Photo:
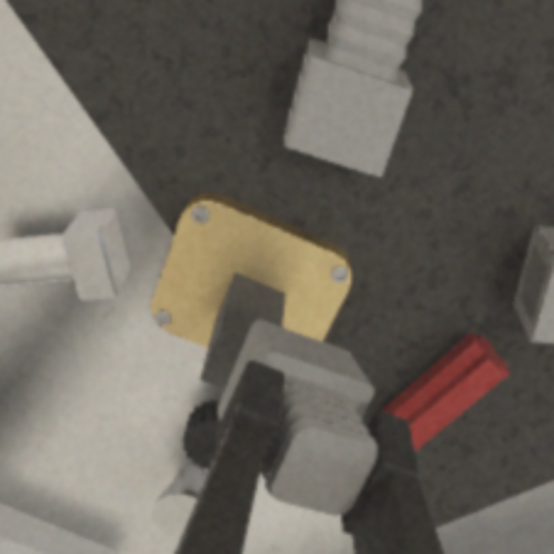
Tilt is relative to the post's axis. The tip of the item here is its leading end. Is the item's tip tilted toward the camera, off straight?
No.
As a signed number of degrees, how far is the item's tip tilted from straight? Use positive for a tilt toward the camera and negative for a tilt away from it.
-9.3°
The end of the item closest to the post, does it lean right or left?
It leans left.
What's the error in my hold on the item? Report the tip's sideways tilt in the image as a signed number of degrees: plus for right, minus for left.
-11.6°
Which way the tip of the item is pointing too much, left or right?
It points too much to the left.
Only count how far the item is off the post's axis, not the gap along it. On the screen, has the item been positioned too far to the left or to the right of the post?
It has been positioned too far to the right.
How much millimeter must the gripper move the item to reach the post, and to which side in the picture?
13.2 mm to the left
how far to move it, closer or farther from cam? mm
farther, 8.0 mm
